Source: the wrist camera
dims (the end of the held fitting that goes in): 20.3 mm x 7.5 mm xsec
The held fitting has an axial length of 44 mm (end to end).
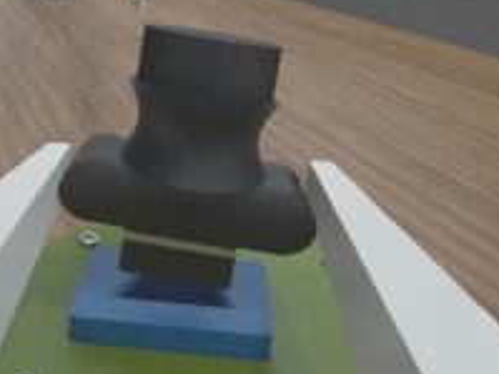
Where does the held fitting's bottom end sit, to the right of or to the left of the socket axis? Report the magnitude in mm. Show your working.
Lower end at (174, 269), socket at (174, 286)
Gap along the axis ≈ 6.6 mm
Pushed straight in, it lands at (172, 302)
Its miss has a component of 0.6 px to the left
Scale that way ≈ 5.25 px/mm
Offset = 0.6 / 5.25 = 0.1 mm
Final answer: 0.1 mm left
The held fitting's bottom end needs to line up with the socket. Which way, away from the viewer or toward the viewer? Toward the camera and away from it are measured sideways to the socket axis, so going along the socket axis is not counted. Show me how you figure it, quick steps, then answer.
Lower end at (174, 269), socket at (174, 286)
Gap along the axis ≈ 6.6 mm
Pushed straight in, it lands at (172, 302)
Its miss has a component of 16.3 px toward the viewer
Scale that way ≈ 3.33 px/mm
Offset = 16.3 / 3.33 = 4.9 mm
Final answer: Away
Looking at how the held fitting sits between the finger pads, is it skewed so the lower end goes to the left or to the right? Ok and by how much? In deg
6° left
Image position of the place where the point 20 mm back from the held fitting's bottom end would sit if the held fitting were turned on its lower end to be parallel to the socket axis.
(180, 166)
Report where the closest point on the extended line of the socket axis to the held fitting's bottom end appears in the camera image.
(176, 254)
